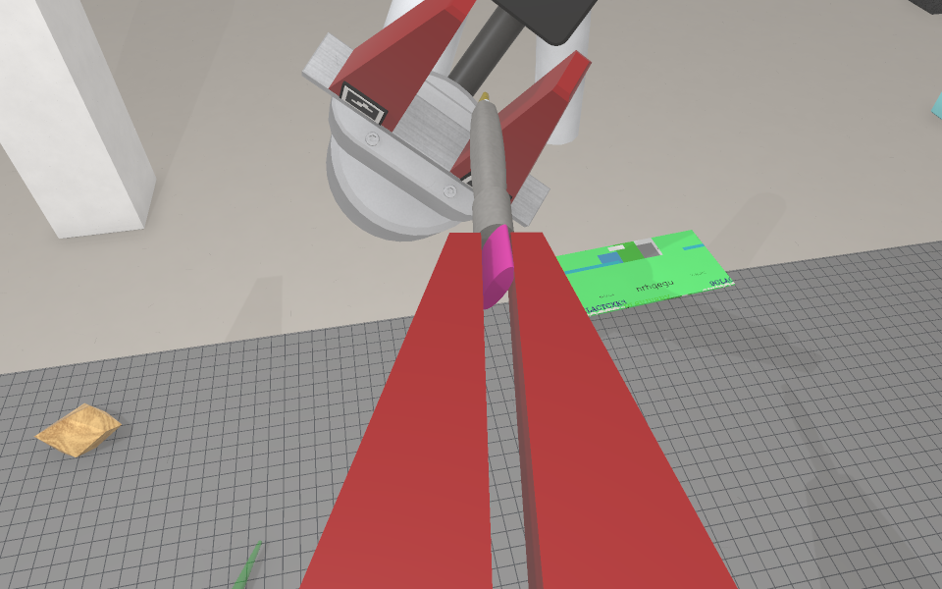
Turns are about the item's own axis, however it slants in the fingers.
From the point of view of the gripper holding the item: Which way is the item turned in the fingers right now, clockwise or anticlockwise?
clockwise

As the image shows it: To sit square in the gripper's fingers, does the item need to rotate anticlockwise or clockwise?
anticlockwise

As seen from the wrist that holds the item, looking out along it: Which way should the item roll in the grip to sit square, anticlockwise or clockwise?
anticlockwise
